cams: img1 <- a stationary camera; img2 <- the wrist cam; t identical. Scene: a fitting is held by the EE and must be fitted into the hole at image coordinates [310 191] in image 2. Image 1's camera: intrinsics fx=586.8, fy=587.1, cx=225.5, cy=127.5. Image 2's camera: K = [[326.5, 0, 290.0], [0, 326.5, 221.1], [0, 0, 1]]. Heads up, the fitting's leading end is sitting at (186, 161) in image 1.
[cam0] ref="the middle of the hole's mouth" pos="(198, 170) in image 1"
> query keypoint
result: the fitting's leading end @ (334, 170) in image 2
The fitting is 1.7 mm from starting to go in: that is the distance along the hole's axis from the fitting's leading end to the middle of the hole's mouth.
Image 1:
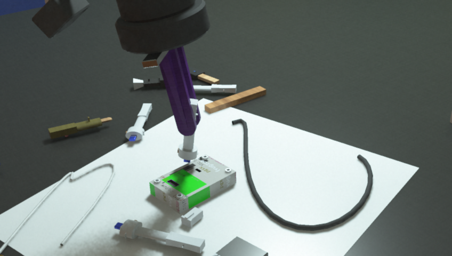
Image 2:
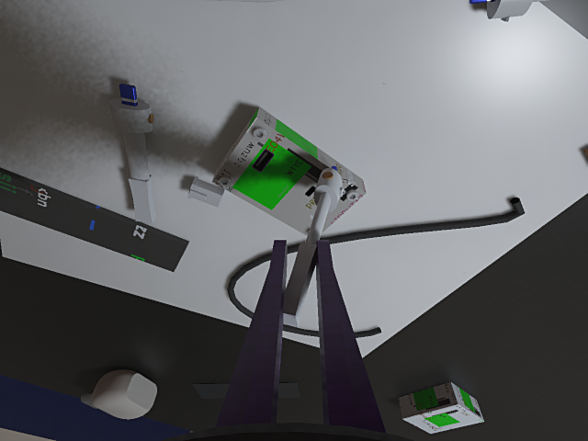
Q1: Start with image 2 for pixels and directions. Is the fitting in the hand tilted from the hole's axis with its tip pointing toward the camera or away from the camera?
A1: Toward

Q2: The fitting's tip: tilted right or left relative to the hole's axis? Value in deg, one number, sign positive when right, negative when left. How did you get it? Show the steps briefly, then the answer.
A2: Tip at (334, 170)
50 mm back along its center line: (310, 247)
If it were straight, that would be at (343, 237)
The difference has a component of 33.8 px left
At about 2.42 px/mm, that's 33.8 / 2.42 = 14.0 mm
Its back end leans asin(14.0 / 50) = 16° that way, so its tip points right
Answer: 16

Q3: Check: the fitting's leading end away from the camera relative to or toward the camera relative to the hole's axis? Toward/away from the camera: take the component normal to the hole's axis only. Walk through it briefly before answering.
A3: Image 2: tip at (334, 170), hole at (310, 191)
Image 1: tip at (186, 161), hole at (198, 170)
Let g be the gap along the axis, d the offset away from image 2's camera, and s the offset to the right in image 2
s ≈ 13.4 mm
In image 2 it looks -10.1 mm out along the axis: 0.58 g + 0.81 d - 0.05 s = -10.1
In image 1 it looks 9.7 mm out along the axis: 0.84 g - 0.08 d + 0.54 s = 9.7
Solving: g = 1.7 mm, d = -12.9 mm
Answer: Toward

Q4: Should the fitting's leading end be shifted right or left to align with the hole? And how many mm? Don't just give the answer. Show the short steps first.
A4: Tip at (334, 170), hole at (310, 191)
Gap along the axis ≈ 1.7 mm
Pushed straight in, it lands at (334, 169)
Its miss has a component of 25.1 px right
Scale that way ≈ 1.87 px/mm
Offset = 25.1 / 1.87 = 13.4 mm
Answer: Left, 13.4 mm

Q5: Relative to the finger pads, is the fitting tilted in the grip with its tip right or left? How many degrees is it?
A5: Right, 15°

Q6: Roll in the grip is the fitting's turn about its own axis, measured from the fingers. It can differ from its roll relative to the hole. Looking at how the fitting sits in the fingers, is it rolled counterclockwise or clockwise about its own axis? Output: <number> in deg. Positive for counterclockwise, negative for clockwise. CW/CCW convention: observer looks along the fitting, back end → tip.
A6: 6

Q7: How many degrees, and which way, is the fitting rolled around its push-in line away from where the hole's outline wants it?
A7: 42° counterclockwise.
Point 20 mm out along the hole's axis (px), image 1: (197, 153)
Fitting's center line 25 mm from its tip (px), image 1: (188, 144)
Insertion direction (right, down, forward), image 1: [0.03, 0.87, 0.48]
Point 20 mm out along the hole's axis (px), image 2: (311, 214)
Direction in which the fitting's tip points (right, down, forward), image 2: [0.29, -0.75, 0.59]
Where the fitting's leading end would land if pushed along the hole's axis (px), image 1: (187, 162)

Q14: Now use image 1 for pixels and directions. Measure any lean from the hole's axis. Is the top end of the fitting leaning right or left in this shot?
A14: Right.

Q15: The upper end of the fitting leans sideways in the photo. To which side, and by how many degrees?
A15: Right, 6°
